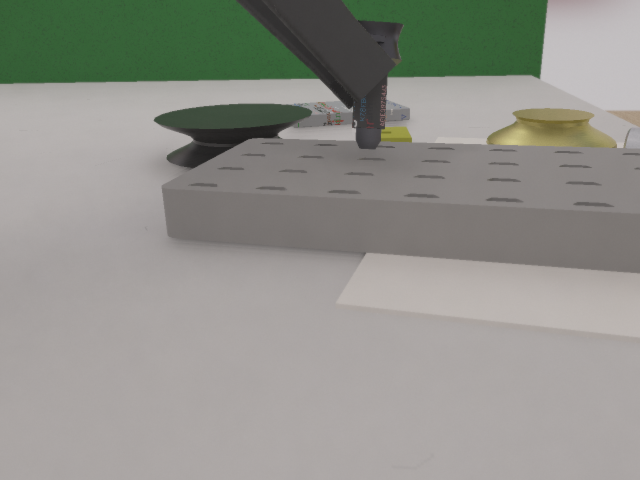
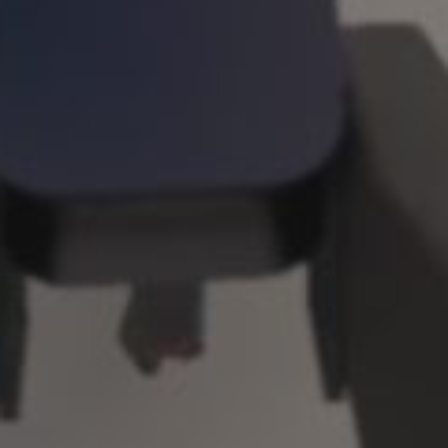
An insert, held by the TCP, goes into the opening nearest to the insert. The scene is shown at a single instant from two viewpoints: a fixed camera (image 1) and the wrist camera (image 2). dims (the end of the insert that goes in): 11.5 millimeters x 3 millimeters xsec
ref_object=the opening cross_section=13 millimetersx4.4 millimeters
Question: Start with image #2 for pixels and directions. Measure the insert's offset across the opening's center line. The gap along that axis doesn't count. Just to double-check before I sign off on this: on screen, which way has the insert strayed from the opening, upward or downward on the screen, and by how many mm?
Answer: Downward, 2 mm
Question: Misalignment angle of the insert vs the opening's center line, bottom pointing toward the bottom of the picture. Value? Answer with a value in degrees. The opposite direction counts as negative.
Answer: 4
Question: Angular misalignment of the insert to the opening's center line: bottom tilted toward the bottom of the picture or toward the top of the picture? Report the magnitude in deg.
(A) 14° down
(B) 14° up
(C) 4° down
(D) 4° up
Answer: C
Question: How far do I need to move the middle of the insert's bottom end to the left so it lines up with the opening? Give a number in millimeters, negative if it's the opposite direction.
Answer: 0
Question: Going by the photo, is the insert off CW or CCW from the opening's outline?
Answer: It's off 20° CCW.
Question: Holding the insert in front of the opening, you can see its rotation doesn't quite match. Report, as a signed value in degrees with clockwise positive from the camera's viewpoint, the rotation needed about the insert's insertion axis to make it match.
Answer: +20 degrees
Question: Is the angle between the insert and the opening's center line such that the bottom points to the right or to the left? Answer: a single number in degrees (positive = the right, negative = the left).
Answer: 14
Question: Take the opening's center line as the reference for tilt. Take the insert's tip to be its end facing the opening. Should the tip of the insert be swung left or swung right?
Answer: It should be swung left.
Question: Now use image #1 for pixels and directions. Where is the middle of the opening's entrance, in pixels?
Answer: (372, 159)
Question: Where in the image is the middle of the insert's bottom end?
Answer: (367, 149)
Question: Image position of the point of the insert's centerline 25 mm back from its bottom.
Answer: (370, 92)
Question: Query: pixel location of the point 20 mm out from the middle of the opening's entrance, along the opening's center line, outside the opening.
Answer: (372, 114)
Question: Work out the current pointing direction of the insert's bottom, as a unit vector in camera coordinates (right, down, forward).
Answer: [-0.04, 0.99, 0.11]
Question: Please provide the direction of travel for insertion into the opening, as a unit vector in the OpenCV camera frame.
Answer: [0.03, 0.94, 0.35]
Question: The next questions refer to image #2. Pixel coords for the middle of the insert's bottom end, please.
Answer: (168, 312)
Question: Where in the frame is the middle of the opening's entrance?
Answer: (155, 301)
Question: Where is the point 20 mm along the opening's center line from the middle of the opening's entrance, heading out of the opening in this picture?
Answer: (212, 230)
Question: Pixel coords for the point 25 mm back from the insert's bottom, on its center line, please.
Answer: (163, 192)
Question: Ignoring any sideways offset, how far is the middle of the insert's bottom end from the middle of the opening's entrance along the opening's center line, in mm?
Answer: 5 mm
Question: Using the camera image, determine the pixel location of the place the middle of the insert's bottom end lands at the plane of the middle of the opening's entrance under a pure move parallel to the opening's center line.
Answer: (156, 327)
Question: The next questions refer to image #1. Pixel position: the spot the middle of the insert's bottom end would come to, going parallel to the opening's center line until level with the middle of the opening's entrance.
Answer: (367, 159)
